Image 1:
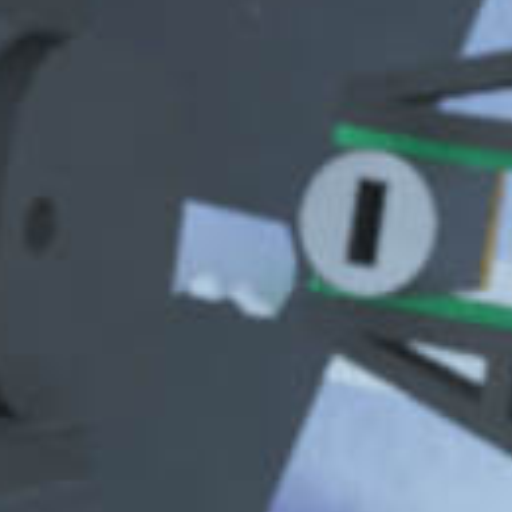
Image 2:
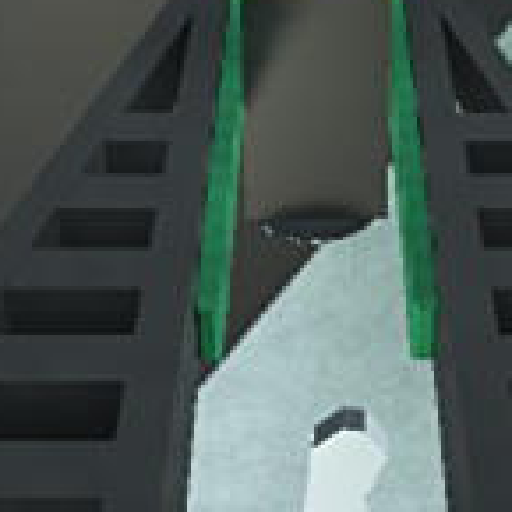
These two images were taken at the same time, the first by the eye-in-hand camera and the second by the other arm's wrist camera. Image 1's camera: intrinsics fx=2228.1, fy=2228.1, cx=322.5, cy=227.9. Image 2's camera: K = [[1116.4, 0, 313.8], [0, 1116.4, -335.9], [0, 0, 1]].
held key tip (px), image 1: (280, 272)
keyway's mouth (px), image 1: (367, 222)
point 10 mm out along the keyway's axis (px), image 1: (326, 222)
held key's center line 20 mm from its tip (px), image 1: (176, 252)
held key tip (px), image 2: (354, 419)
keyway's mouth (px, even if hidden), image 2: (316, 187)
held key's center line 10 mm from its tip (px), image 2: (344, 493)
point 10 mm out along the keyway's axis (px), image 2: (316, 271)
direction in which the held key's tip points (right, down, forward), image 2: [0.09, -0.96, -0.28]
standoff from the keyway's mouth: 25 mm
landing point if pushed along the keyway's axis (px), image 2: (356, 210)
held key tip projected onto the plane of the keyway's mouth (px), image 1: (389, 267)
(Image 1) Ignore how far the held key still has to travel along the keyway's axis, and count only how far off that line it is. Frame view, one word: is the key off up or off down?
down
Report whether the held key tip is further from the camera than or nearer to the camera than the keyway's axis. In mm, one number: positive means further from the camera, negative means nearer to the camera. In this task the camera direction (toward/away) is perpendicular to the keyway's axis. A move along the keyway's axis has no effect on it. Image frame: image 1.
-2
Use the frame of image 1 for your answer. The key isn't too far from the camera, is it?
No, it isn't.
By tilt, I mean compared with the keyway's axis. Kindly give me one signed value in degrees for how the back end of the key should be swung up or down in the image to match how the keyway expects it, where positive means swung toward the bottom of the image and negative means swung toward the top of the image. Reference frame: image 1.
+5°
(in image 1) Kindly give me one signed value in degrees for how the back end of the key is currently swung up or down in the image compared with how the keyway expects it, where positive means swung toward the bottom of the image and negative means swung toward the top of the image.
-5°
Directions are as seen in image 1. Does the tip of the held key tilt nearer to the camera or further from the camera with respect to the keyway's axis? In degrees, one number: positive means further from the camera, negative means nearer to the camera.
1
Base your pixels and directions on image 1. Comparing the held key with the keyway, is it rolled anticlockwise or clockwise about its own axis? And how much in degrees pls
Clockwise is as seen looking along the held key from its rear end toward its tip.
anticlockwise, 3°
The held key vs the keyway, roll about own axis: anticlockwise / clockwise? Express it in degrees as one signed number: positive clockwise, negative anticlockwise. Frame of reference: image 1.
-3
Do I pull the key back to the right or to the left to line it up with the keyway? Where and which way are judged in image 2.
left
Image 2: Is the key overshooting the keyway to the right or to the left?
right
